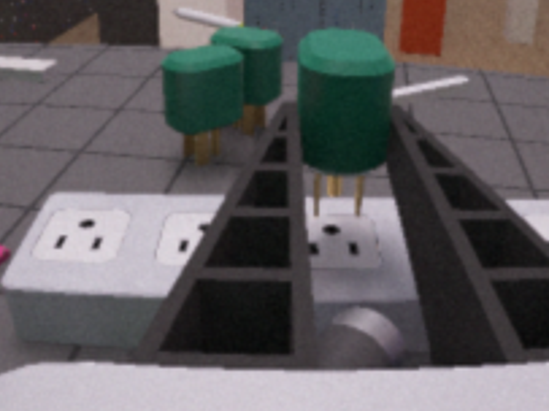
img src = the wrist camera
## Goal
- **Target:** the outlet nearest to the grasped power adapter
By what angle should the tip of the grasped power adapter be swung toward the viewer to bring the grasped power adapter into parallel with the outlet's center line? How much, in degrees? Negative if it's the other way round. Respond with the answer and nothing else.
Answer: 0
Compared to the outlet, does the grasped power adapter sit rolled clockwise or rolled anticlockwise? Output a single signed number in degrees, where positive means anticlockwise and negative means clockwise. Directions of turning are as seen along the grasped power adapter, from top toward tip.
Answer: 0
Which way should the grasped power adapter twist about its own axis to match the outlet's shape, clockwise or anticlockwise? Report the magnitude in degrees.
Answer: 0°
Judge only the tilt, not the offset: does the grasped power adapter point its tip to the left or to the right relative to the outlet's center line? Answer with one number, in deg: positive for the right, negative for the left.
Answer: 0
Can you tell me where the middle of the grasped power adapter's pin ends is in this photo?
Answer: (335, 204)
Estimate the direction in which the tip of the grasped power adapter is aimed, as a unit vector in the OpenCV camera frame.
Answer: [-0.03, 0.88, 0.47]
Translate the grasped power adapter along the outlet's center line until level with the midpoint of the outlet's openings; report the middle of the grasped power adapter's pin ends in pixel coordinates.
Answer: (332, 239)
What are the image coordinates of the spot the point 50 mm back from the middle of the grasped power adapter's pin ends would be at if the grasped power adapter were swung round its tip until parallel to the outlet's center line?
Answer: (345, 50)
